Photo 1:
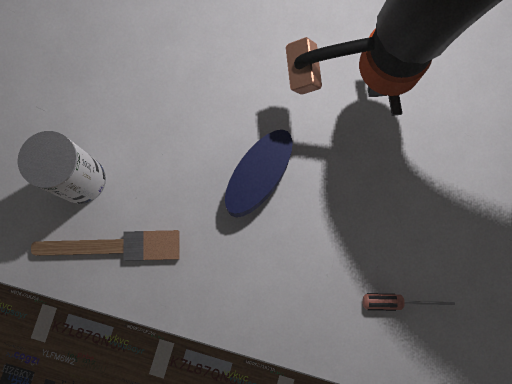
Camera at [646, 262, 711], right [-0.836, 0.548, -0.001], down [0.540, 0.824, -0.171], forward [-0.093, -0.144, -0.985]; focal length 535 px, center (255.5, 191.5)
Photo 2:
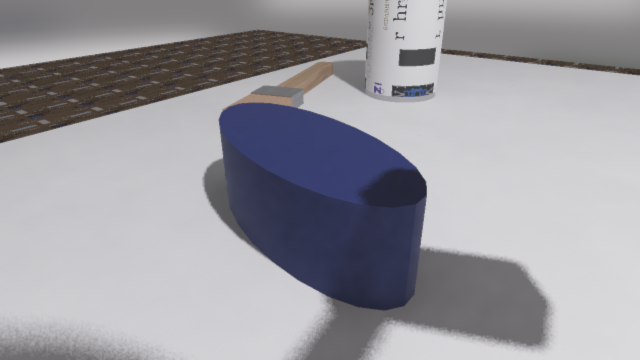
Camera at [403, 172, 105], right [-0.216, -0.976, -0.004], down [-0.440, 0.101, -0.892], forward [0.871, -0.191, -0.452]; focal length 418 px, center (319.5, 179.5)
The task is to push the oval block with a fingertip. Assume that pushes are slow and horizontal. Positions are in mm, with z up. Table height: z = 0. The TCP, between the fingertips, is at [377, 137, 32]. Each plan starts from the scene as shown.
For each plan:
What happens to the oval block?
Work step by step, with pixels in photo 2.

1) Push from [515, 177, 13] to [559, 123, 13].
Center of mass: [304, 183]
Path: [233, 283] to [351, 200]
Looking along the push, its line passes 17 mm right of the center of mass.
Pushing on the right turns it counterclockwise.
Answer: It slides, and turns counterclockwise by about 40° (seen from above).

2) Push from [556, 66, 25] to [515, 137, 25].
Center of mass: [304, 183]
Path: [475, 167] to [350, 236]
Looking along the push, its line passes 46 mm left of the center of mass.
Pushing on the left turns it clockwise.
Answer: It slides, and turns clockwise by about 30° (seen from above).

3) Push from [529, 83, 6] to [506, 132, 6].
Center of mass: [304, 183]
Path: [467, 240] to [370, 296]
Looking along the push, its line passes 58 mm left of the center of mass.
Pushing on the left turns it clockwise.
Answer: It slides, and turns clockwise by about 30° (seen from above).

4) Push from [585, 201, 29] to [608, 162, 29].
Center of mass: [304, 183]
Path: [170, 159] to [252, 134]
Looking along the push, its line passes 47 mm left of the center of mass.
Pushing on the left turns it clockwise.
Answer: It slides, and turns clockwise by about 25° (seen from above).

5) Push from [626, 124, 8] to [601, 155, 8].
Center of mass: [304, 183]
Path: [318, 152] to [270, 176]
Looking along the push, its line passes 35 mm right of the center of mass.
Pushing on the right turns it counterclockwise.
Answer: It slides, and turns counterclockwise by about 20° (seen from above).
